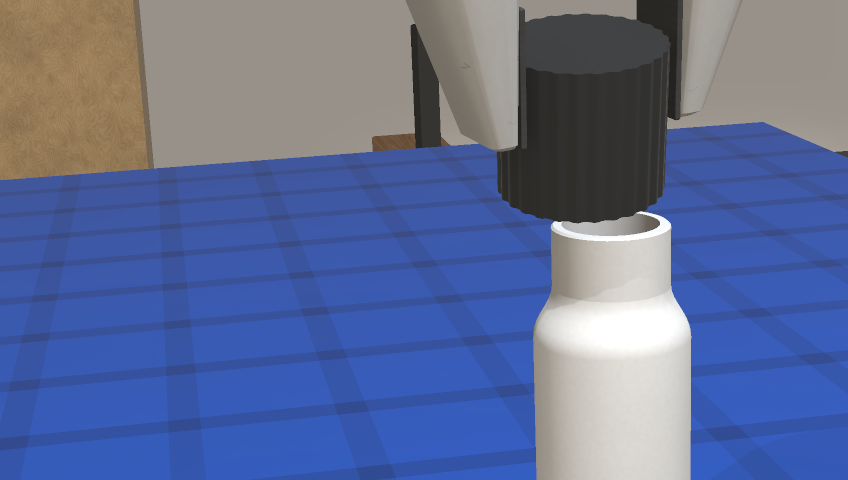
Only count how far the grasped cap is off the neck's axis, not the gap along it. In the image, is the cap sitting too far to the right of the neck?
No

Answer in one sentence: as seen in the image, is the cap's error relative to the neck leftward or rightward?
Its error is leftward.

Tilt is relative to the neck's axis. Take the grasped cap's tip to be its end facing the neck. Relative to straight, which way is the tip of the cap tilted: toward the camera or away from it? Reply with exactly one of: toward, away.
away

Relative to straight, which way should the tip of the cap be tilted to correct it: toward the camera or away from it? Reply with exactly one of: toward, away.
toward

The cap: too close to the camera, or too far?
Too far

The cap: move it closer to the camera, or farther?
Closer

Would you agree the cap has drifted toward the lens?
No
